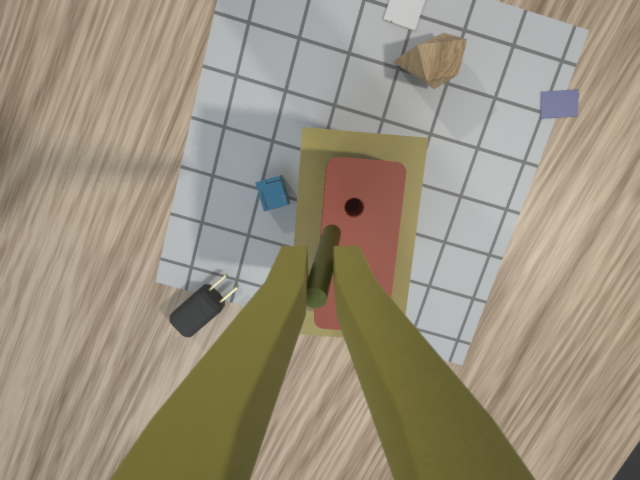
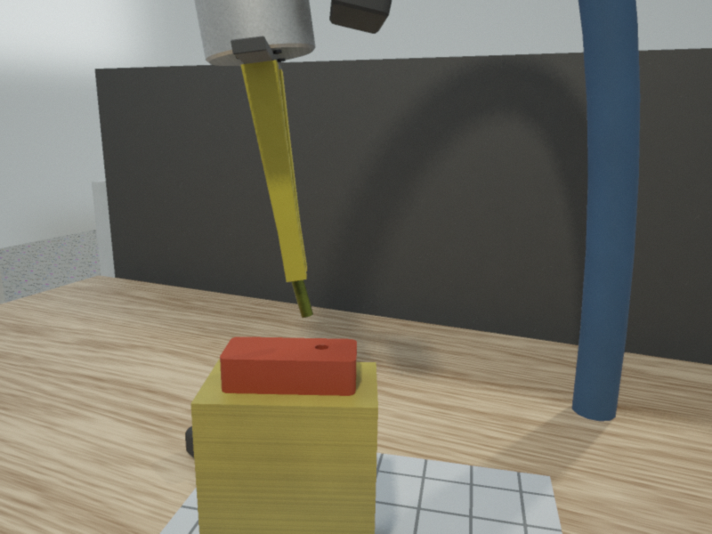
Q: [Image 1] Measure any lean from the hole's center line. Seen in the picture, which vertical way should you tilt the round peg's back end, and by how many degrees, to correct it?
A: Up, 15°

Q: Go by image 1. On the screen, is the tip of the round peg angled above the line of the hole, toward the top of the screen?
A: Yes

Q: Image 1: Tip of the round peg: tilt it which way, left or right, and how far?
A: 8° to the left

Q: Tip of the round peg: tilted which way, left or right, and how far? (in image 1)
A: 8° to the right

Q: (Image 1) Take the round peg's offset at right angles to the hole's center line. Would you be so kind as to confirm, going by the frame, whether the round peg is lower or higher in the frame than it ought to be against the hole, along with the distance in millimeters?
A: Lower, 8.5 mm

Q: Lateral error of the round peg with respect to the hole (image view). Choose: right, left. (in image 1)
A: Left

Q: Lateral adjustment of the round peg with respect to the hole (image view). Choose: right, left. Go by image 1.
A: Right

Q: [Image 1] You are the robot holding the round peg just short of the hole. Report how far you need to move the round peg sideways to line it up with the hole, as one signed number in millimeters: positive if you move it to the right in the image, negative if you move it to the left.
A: +10.0 mm
